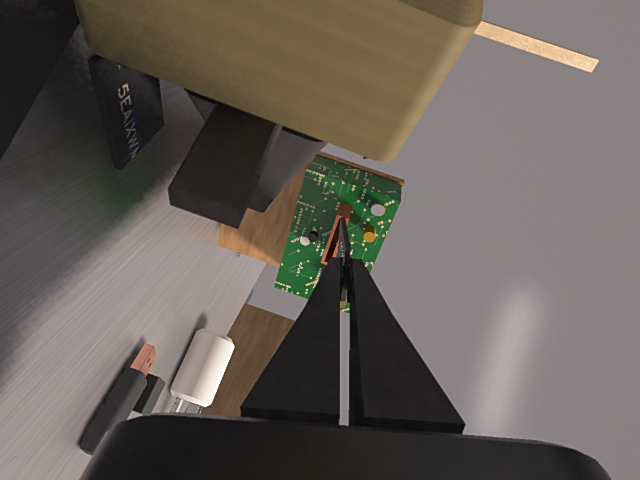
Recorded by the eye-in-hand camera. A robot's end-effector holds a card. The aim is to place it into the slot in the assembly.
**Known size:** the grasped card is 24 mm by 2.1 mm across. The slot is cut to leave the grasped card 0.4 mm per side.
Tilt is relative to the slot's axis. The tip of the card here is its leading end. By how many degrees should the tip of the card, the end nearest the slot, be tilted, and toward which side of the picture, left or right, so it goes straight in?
10° to the right
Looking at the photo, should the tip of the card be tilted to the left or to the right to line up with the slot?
To the right.
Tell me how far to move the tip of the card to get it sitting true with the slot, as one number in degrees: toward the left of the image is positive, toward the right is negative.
-10°
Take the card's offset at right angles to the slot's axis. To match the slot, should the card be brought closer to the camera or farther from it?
Farther
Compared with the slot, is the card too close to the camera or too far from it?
Too close
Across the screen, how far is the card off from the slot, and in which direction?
2.8 mm to the right
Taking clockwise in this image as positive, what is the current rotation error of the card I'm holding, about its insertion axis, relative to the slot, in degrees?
-13°
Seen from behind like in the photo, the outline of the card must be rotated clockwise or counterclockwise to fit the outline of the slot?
clockwise
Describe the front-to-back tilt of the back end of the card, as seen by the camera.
Leaning toward the camera
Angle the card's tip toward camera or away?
toward
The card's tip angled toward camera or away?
away
